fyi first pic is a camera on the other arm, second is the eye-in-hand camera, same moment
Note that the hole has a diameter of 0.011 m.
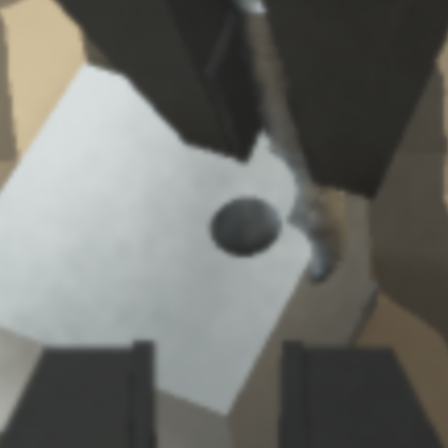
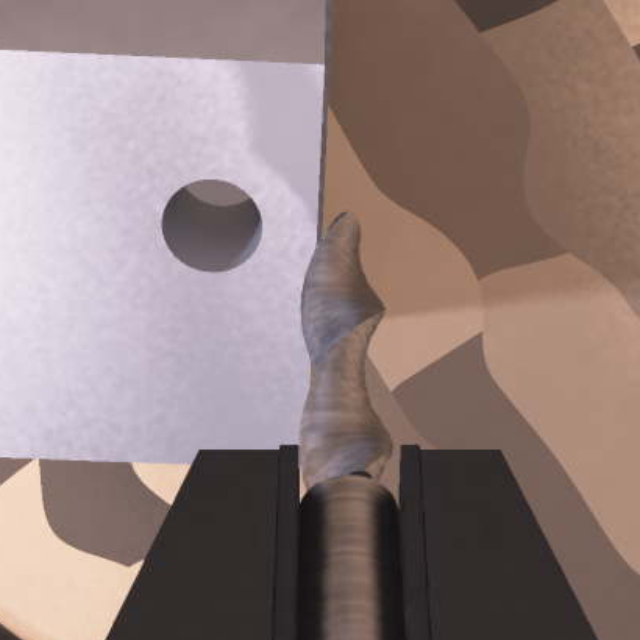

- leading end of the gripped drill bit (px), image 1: (327, 260)
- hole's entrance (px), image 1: (245, 226)
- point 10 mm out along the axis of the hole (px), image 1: (240, 189)
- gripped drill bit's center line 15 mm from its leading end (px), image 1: (317, 217)
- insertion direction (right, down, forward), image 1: [0.10, 0.56, 0.83]
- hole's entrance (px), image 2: (212, 226)
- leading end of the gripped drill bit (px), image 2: (341, 245)
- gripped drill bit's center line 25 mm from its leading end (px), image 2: (344, 383)
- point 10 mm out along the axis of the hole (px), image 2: (205, 263)
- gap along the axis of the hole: 0.8 mm
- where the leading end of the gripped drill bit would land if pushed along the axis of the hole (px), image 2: (341, 242)
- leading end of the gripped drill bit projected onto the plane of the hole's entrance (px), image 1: (327, 263)
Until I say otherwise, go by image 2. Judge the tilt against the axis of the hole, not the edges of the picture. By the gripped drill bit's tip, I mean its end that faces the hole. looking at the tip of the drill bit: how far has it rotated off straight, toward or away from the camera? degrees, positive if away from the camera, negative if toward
-9.0°
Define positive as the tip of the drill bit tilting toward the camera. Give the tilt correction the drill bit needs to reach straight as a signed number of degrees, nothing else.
-9.0
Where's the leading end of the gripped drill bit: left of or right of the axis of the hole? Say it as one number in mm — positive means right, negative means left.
14.3
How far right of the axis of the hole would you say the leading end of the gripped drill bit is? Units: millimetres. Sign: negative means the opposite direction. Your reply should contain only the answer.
14.3
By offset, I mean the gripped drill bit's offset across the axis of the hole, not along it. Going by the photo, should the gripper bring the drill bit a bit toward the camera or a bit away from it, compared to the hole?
A bit toward the camera, 0.7 mm.
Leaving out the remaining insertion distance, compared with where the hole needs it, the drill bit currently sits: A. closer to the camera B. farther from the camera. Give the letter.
B
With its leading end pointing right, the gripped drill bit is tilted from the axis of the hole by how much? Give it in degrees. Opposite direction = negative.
-1.2
